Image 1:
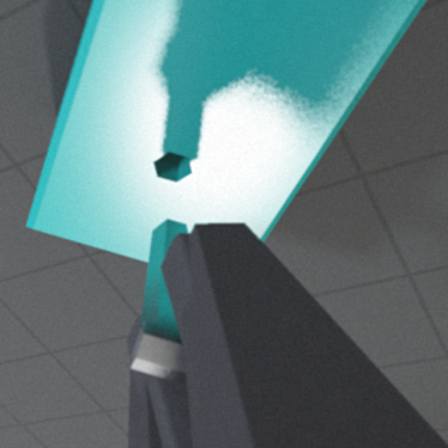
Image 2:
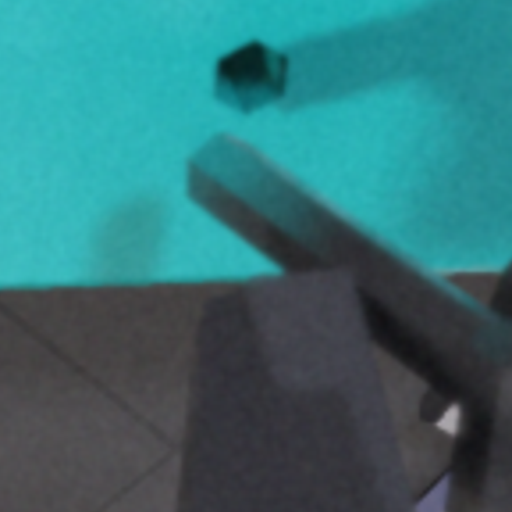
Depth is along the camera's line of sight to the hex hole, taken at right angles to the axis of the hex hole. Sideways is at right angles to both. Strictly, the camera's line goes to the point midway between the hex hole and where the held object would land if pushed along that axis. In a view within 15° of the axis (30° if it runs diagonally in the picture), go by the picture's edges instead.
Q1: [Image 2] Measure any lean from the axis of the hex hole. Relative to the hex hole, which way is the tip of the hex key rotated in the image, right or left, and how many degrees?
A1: Left, 20 degrees
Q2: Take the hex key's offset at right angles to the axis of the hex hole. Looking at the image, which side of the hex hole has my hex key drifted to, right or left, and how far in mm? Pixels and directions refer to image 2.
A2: Left, 4.9 mm
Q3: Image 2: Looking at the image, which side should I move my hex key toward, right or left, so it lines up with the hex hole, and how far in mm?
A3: Right, 4.9 mm
